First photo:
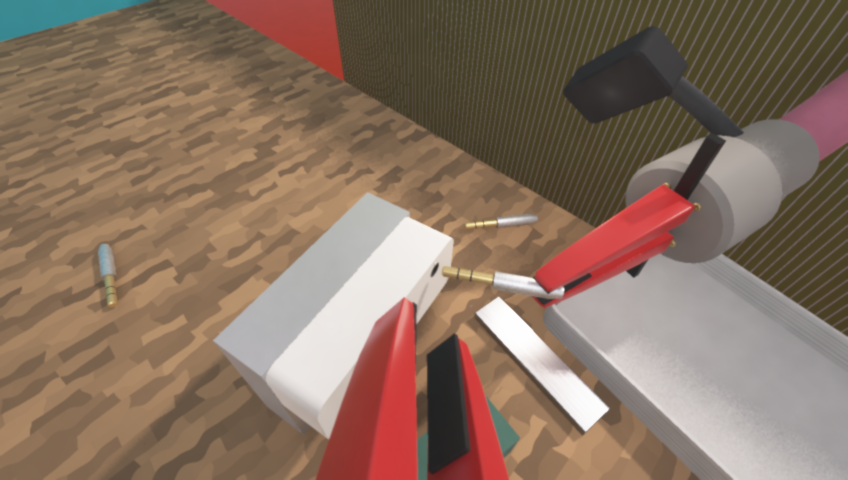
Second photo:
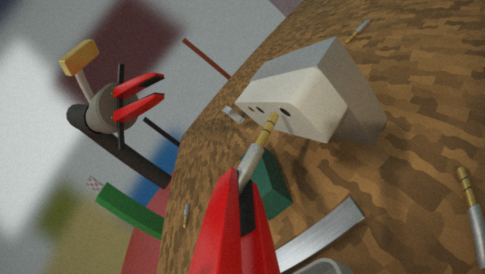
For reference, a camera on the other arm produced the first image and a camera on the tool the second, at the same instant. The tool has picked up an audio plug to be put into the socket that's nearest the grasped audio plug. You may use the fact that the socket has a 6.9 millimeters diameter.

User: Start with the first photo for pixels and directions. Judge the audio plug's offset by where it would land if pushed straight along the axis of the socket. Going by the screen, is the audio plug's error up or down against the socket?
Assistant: The error is up on the screen.

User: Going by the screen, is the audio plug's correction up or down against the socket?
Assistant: The correction is down on the screen.

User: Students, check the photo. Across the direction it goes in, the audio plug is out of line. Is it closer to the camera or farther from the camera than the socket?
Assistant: Closer

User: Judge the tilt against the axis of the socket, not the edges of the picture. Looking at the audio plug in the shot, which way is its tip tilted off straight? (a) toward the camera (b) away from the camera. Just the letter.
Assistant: a

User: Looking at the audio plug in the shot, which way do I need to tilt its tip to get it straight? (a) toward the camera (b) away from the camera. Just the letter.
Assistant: b

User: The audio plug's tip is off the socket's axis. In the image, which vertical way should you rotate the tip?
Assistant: Up
